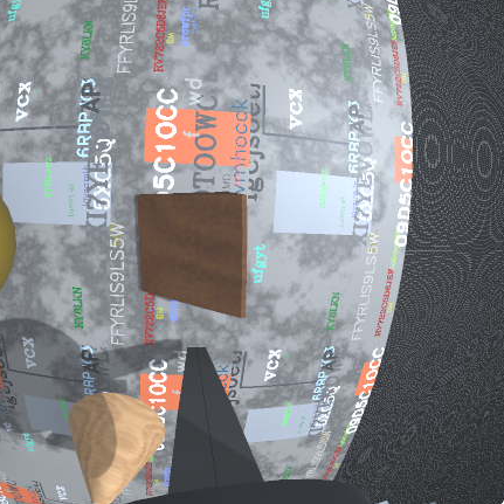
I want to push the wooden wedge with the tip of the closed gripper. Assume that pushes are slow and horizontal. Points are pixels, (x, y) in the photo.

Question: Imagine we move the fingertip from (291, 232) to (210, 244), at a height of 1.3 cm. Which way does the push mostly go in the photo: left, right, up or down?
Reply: left

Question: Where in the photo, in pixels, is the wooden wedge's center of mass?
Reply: (199, 246)

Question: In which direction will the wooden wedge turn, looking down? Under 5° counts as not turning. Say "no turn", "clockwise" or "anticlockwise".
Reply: no turn
